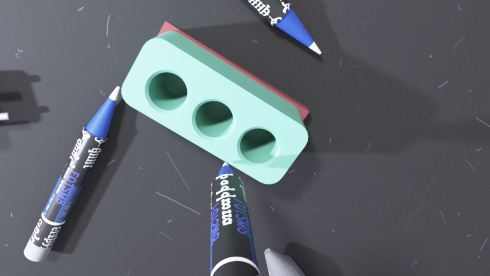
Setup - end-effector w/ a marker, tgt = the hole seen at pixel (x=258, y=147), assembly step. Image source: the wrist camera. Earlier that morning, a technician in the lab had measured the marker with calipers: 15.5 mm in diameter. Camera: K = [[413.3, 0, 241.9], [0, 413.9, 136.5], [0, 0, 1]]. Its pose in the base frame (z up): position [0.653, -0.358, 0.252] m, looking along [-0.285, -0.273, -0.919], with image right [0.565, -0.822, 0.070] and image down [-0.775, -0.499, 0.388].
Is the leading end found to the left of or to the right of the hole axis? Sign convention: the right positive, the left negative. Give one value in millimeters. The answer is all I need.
-18

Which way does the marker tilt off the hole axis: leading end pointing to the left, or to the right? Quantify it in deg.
5° left

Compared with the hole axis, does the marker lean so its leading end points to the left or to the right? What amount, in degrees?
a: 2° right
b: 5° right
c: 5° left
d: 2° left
c

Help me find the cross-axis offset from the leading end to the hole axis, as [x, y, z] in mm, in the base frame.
[17.4, -9.9, 1.2]

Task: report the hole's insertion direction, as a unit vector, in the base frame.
[0.00, -0.11, -0.99]

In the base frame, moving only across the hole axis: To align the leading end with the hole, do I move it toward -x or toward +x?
+x

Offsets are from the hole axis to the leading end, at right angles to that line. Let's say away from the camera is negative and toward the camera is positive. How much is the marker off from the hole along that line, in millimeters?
-10 mm

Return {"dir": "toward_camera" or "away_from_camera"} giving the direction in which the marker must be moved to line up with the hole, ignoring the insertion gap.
{"dir": "toward_camera"}

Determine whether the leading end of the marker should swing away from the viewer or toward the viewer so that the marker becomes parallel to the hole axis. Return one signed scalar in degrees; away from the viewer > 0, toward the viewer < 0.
-3

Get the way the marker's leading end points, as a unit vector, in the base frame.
[-0.09, -0.06, -0.99]
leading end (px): [225, 163]
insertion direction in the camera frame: [0.02, -0.33, 0.94]
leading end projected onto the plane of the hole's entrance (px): [225, 161]
